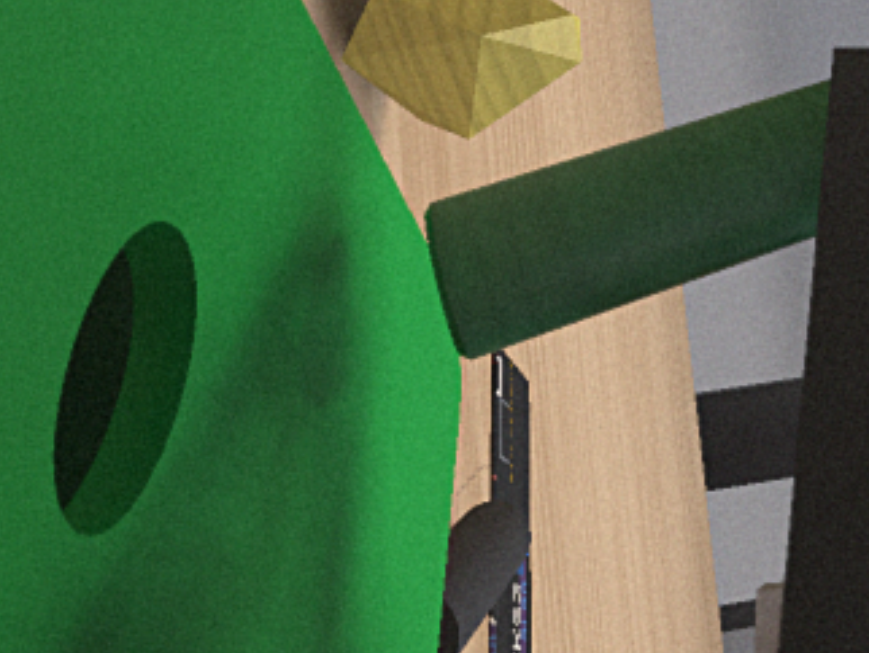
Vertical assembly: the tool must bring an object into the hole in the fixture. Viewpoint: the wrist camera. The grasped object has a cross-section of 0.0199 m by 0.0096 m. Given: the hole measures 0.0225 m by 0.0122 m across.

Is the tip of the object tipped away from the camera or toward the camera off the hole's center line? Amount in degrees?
toward, 8.5 degrees

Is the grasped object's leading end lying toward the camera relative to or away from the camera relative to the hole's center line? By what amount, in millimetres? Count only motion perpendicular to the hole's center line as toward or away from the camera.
away, 33 mm
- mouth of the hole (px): x=134, y=365
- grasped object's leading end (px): x=442, y=280
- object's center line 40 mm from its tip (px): x=803, y=160
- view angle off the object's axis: 82.9 degrees
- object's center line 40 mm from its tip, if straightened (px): x=829, y=229
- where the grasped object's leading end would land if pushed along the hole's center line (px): x=333, y=294
